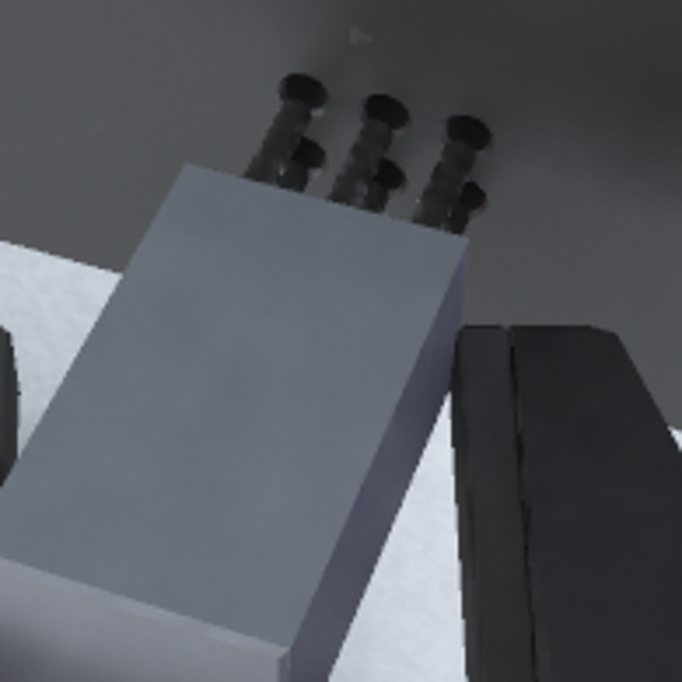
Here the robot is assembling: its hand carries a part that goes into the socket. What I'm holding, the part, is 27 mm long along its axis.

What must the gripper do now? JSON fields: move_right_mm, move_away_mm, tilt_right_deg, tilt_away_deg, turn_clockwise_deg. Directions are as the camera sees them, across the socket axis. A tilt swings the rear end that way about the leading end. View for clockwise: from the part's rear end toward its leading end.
{"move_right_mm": 0.0, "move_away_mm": 0.0, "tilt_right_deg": 0, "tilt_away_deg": 1, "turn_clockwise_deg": 0}
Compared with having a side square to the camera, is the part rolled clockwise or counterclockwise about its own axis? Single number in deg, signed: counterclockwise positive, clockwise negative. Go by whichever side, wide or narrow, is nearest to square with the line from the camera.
16
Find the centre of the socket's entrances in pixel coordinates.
[382, 146]
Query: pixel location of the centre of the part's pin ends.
[375, 163]
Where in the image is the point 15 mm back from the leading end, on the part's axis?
[248, 423]
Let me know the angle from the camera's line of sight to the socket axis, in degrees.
46°
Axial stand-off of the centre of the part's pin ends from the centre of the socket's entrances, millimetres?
1 mm
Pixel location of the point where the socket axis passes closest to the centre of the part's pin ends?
[374, 163]
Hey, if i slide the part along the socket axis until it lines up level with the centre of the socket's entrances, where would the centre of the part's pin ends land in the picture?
[383, 146]
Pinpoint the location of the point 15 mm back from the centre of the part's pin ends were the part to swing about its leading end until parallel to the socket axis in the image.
[248, 425]
